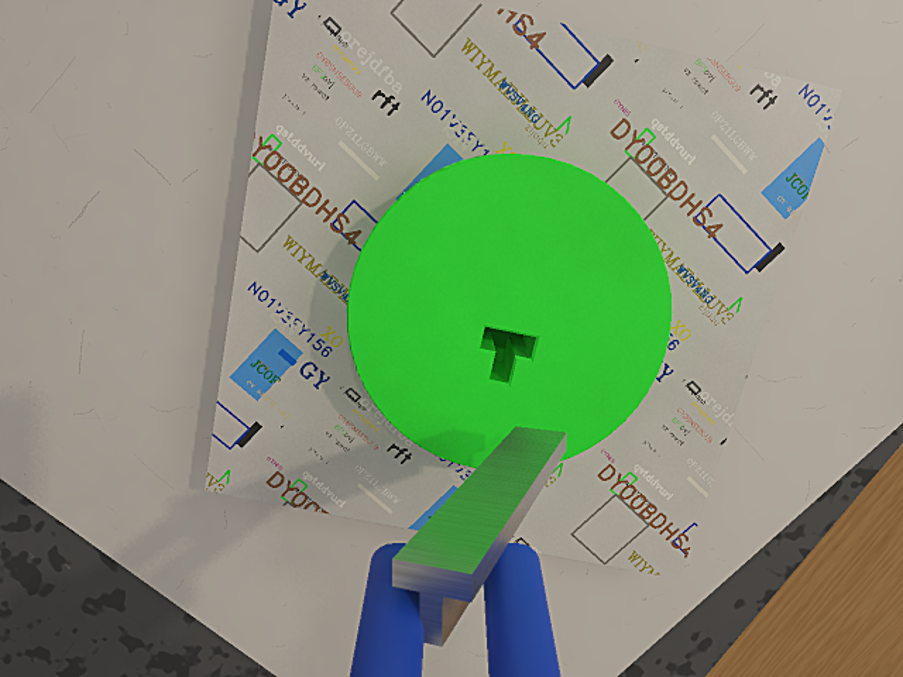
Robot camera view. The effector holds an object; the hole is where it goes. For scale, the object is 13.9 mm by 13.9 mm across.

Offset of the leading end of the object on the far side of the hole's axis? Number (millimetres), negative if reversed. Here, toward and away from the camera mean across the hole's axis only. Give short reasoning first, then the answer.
Leading end at (540, 454), hole at (504, 357)
Gap along the axis ≈ 29.2 mm
Pushed straight in, it lands at (527, 414)
Its miss has a component of 61.5 px away from the camera
Scale that way ≈ 3.1 px/mm
Offset = 61.5 / 3.1 = 19.8 mm
So: 19.8
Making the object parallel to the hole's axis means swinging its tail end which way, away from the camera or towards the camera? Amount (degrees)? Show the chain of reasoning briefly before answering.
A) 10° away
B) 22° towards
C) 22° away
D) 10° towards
Leading end at (540, 454)
50 mm back along its center line: (484, 532)
If it were straight, that would be at (573, 558)
The difference has a component of 40.2 px towards the camera
At about 4.44 px/mm, that's 40.2 / 4.44 = 9.1 mm
Its tail end leans asin(9.1 / 50) = 10° that way, so its leading end points away from the camera
So: A
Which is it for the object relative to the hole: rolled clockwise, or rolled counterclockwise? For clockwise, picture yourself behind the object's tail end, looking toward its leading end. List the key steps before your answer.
Across its leading end, its midline runs from (515, 450) to (565, 457)
Matched to the hole, that would run from (515, 445) to (565, 462)
So it's rolled about 12° counterclockwise
So: counterclockwise
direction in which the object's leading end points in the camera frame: [0.34, -0.16, 0.93]
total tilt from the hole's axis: 21°
